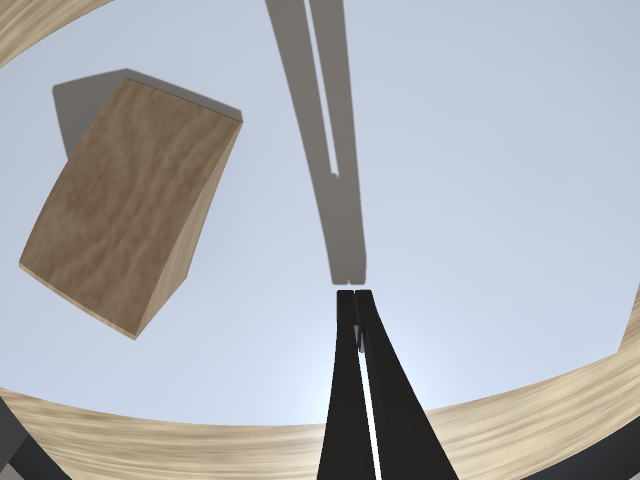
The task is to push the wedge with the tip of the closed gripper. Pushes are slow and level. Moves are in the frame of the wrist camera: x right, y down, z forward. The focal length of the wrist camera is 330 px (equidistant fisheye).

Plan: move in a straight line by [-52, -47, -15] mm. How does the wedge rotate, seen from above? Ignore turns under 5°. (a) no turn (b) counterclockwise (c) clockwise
b
